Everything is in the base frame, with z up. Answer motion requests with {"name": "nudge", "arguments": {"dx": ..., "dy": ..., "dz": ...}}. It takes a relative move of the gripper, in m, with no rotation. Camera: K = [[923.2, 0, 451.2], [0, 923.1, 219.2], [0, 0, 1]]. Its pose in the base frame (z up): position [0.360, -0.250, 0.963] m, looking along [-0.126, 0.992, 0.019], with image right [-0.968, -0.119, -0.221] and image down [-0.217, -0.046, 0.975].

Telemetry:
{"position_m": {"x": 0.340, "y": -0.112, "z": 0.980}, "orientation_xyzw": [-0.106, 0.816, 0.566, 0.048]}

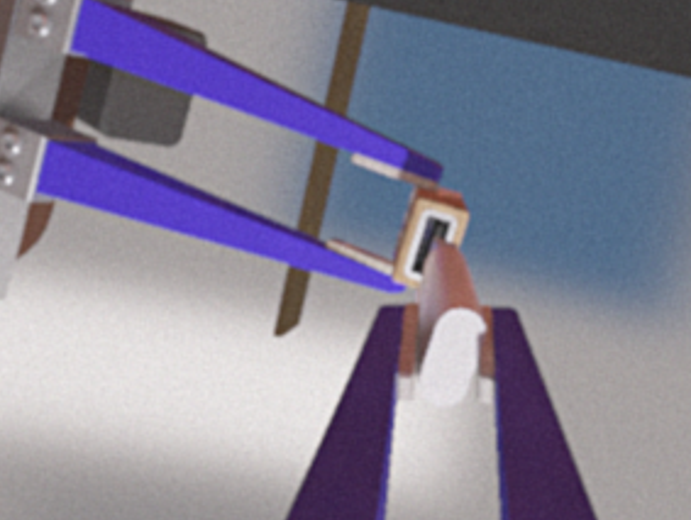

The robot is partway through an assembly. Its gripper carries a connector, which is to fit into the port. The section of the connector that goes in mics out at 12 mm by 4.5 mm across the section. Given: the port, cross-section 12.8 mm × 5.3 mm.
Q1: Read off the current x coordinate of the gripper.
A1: 0.340
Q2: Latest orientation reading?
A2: [-0.106, 0.816, 0.566, 0.048]
